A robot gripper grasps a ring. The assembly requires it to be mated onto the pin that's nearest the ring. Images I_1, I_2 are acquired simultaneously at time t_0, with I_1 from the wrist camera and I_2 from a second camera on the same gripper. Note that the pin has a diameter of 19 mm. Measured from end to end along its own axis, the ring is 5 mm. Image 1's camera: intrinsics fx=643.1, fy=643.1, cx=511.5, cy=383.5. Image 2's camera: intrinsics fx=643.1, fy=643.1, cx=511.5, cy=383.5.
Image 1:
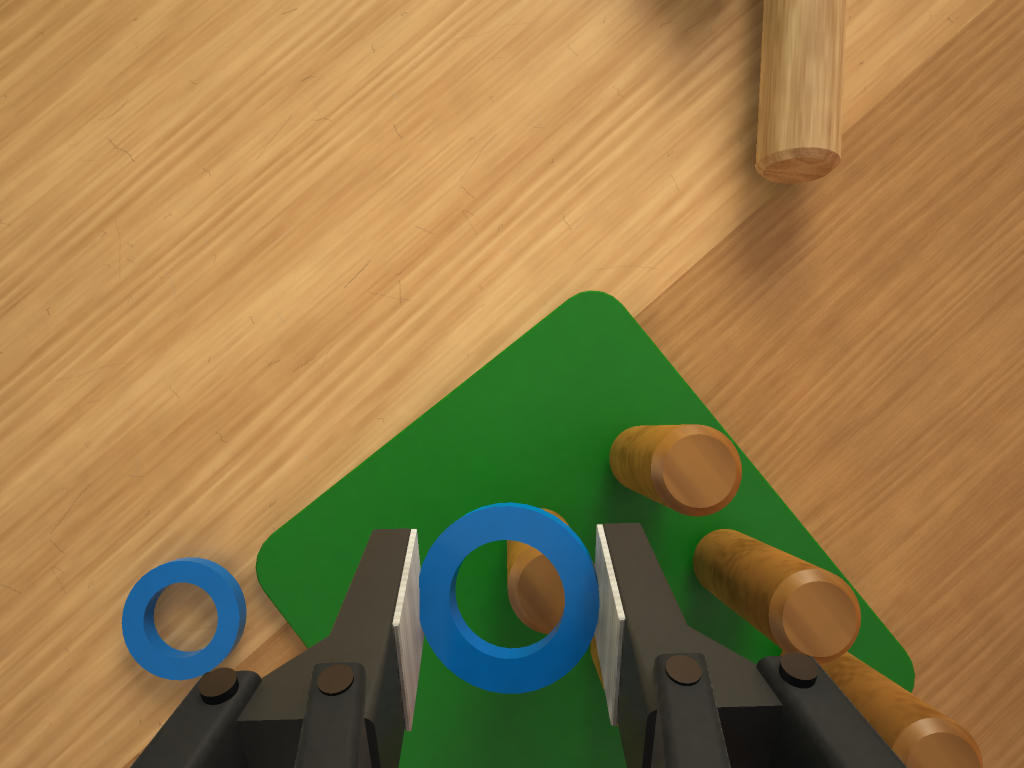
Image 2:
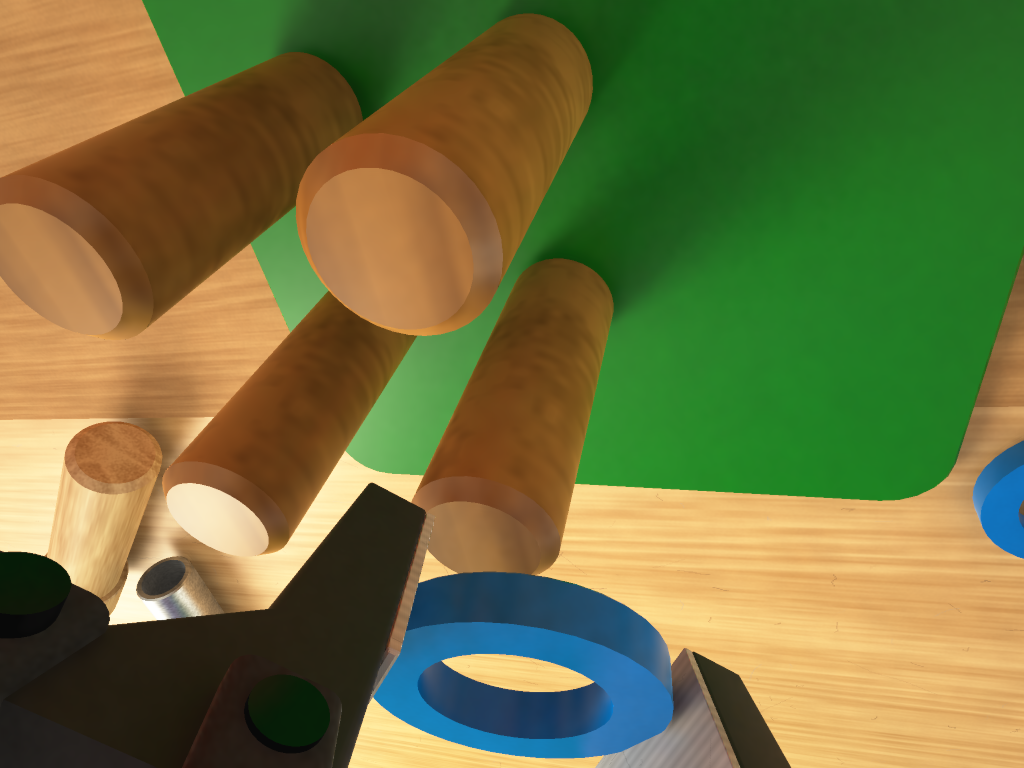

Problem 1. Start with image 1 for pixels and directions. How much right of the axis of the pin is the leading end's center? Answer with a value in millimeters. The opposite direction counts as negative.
-9.1

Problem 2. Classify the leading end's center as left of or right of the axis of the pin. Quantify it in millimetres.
Left, 9.1 mm

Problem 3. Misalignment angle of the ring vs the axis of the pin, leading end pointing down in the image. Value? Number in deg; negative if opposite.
-1

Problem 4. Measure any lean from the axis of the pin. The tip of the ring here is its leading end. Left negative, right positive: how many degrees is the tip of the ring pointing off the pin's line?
8°

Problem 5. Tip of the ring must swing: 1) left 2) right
1

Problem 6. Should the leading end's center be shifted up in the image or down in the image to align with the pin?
Down
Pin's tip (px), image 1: (554, 589)
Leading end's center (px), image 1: (510, 591)
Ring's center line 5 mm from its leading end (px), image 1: (506, 598)
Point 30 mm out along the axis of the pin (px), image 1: (569, 638)
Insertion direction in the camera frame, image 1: [-0.01, 0.07, 1.00]
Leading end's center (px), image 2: (519, 651)
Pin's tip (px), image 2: (479, 544)
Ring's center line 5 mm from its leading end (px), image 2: (514, 696)
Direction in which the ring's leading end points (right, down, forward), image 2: [0.12, -0.67, 0.74]
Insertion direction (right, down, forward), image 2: [0.24, -0.61, 0.76]
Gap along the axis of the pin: 8.8 mm
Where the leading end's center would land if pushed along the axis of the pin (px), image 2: (535, 585)
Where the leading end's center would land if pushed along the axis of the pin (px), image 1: (509, 580)

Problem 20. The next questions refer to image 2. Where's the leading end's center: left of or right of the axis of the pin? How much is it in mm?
Right, 8.0 mm

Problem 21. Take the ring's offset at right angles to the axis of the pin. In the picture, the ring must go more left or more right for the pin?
More left
